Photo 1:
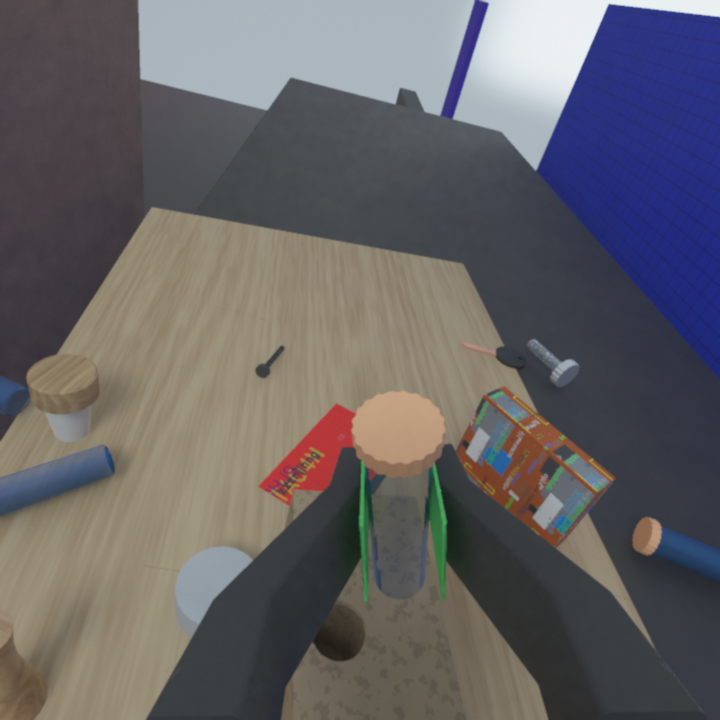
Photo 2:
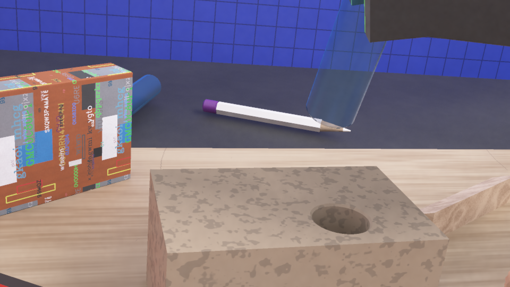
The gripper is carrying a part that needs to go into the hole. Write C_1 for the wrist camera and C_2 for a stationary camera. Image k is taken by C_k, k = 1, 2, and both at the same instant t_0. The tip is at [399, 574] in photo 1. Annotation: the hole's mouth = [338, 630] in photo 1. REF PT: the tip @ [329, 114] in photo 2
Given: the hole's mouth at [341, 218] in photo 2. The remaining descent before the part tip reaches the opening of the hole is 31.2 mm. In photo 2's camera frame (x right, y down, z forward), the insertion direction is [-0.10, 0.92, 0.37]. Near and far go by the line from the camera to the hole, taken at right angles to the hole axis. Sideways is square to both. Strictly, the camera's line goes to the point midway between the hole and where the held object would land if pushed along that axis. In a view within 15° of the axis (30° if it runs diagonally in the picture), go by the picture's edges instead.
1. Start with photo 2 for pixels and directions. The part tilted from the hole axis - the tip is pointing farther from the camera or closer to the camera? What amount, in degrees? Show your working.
If it were straight, the part would be seen about 72° from end-on
It's seen about 58° from end-on
Its upper end leans 72 - 58 = 14° closer to the camera, so its tip points farther from the camera
Answer: Farther, 14°

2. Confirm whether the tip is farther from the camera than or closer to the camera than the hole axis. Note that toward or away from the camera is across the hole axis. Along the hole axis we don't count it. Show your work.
Photo 2: tip at [329, 114], hole at [341, 218]
Photo 1: tip at [399, 574], hole at [338, 630]
Let g be the gap along the axis, d the offset away from photo 2's camera, and s the offset to the right in photo 2
s ≈ -9.2 mm
In photo 2 it looks 32.6 mm out along the axis: 0.89 g + 0.46 d + 0.01 s = 32.6
In photo 1 it looks 10.5 mm across the axis (right is positive): 1.0 d + 0.06 s = 10.5
Solving: g = 31.0 mm, d = 11.1 mm
Answer: Farther

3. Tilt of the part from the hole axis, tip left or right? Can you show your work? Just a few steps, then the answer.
Tip at [329, 114]
30 mm back along its center line: [359, 34]
If it were straight, that would be at [342, 23]
The difference has a component of 18.5 px right
At about 3.3 px/mm, that's 18.5 / 3.3 = 5.6 mm
Its upper end leans asin(5.6 / 30) = 11° that way, so its tip points left
Answer: Left

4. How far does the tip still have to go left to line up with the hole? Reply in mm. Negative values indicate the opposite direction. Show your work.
Tip at [329, 114], hole at [341, 218]
Gap along the axis ≈ 31.2 mm
Pushed straight in, it lands at [316, 198]
Its miss has a component of 27.3 px left
Scale that way ≈ 2.98 px/mm
Offset = 27.3 / 2.98 = 9.2 mm
Answer: -9.2
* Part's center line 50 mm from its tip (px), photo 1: [398, 489]
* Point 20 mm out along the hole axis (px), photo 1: [351, 602]
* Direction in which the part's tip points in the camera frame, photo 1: [0.06, 0.73, 0.68]
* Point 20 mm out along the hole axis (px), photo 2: [350, 162]
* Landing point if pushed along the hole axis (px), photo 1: [375, 620]
